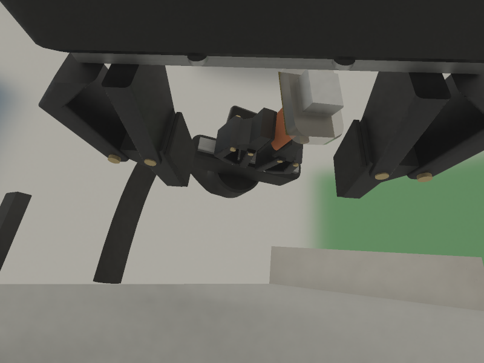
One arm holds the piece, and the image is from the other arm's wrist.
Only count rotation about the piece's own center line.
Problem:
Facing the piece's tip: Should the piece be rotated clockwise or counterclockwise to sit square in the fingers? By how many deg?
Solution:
12° clockwise
